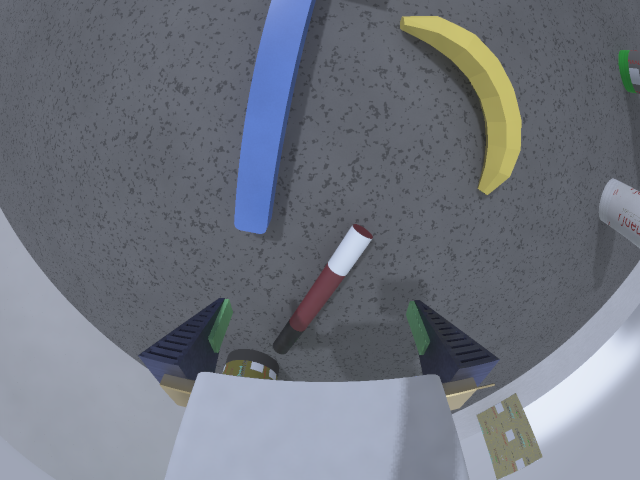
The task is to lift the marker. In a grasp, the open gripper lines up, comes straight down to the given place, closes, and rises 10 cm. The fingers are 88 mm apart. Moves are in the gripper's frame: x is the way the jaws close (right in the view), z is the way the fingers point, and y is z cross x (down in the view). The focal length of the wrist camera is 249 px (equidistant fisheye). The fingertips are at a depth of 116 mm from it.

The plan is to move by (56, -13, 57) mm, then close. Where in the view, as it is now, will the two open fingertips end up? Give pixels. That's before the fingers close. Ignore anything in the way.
(339, 232) and (459, 234)

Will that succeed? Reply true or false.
false

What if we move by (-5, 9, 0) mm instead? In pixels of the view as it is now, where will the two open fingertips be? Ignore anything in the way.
(226, 317) and (394, 320)

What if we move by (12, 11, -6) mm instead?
(254, 331) and (426, 329)

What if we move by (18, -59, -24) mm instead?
(228, 212) and (505, 219)

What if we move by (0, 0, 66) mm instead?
(258, 241) and (381, 243)

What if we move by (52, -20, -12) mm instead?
(341, 294) and (513, 285)

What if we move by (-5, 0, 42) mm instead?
(242, 260) and (381, 262)

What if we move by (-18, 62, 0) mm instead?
(227, 368) and (358, 374)

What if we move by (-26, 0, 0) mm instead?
(187, 301) and (356, 309)
